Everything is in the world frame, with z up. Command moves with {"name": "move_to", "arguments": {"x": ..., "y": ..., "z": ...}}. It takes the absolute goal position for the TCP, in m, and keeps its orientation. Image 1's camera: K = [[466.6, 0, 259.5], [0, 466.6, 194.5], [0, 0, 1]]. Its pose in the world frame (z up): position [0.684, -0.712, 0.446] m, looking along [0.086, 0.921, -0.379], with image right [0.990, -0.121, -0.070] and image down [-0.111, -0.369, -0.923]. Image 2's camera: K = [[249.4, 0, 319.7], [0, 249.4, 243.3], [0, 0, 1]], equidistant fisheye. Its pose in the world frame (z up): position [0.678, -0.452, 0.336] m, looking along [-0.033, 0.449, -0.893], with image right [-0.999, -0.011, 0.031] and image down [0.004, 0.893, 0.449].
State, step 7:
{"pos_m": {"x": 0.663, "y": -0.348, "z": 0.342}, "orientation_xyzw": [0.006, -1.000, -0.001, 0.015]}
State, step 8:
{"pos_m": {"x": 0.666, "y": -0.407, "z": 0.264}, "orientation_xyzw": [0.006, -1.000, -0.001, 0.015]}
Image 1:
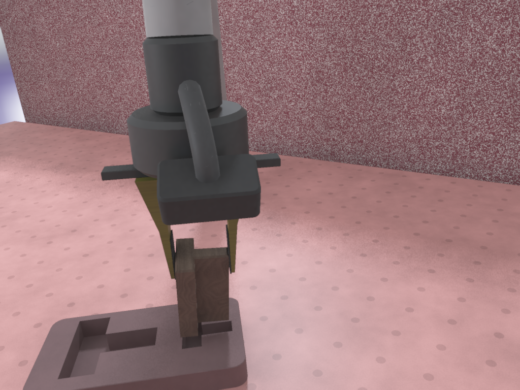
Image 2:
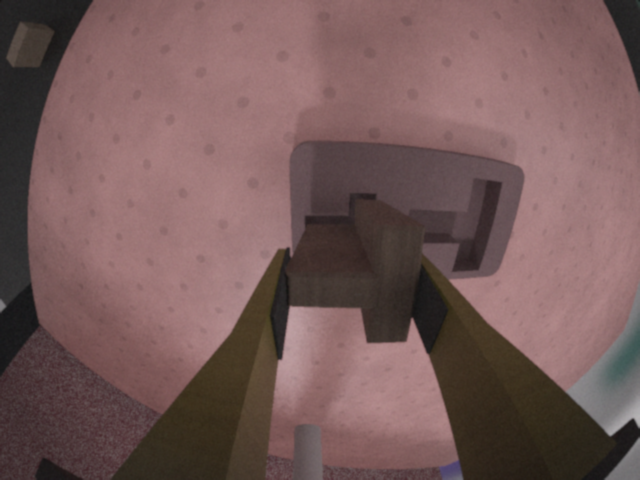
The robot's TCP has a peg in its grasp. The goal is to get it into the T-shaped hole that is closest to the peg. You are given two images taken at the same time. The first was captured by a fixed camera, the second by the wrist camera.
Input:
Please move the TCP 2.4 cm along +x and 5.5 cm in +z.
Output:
{"name": "move_to", "arguments": {"x": 0.690, "y": -0.407, "z": 0.319}}
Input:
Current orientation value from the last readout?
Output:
[0.006, -1.000, -0.001, 0.015]
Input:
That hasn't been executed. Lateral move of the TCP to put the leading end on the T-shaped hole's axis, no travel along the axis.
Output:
{"name": "move_to", "arguments": {"x": 0.667, "y": -0.407, "z": 0.264}}
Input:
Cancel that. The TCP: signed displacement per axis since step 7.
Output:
{"x": 0.003, "y": -0.059, "z": -0.078}
